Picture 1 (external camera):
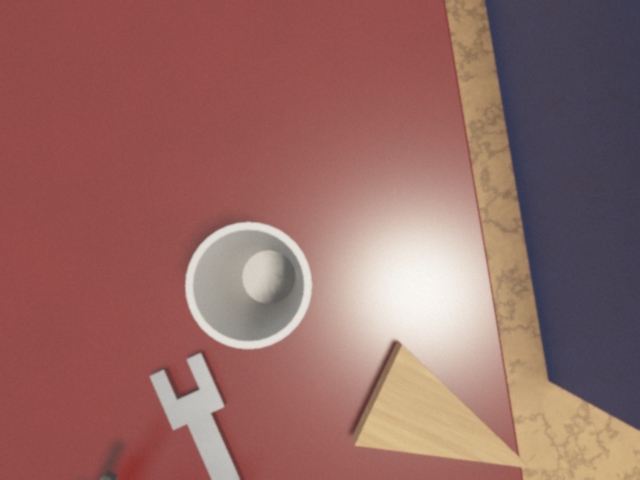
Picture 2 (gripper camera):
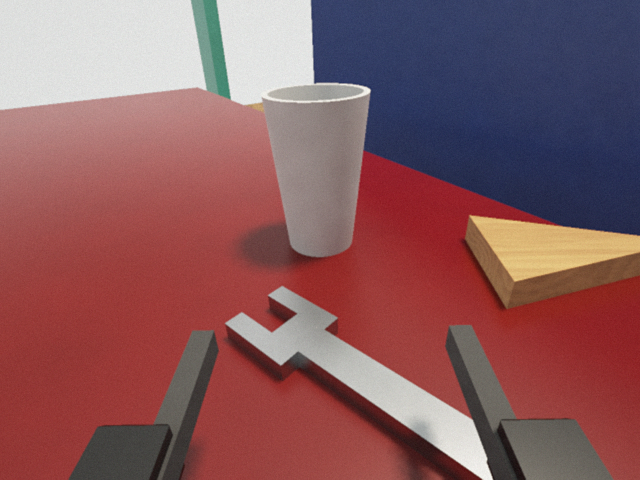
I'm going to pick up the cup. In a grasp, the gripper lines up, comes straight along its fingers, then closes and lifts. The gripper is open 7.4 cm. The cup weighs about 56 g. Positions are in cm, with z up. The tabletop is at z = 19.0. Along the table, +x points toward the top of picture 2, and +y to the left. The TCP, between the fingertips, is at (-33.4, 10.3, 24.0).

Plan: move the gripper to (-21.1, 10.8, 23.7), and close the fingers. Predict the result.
A finger catches its edge, and pushes it aside.
